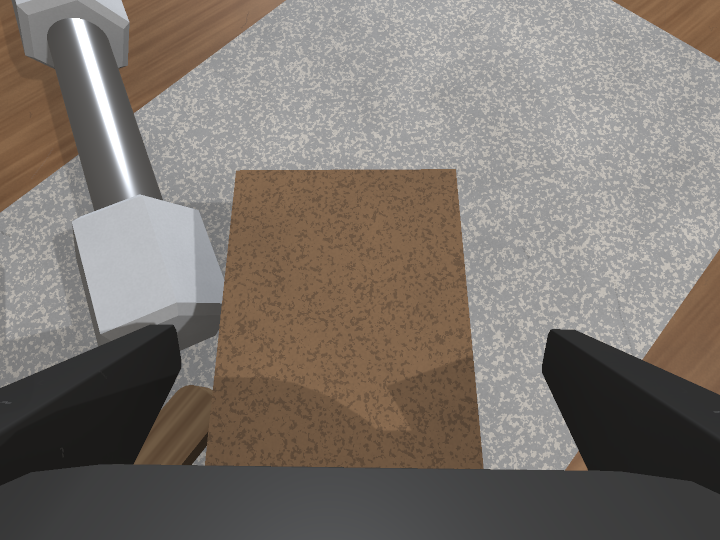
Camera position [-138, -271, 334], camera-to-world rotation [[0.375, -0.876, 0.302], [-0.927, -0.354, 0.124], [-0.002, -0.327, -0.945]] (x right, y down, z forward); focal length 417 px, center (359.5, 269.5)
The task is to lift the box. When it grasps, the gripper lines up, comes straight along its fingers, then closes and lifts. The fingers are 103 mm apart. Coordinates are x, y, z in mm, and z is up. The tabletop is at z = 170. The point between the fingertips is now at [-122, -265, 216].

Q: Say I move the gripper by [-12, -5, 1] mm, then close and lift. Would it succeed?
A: Yes
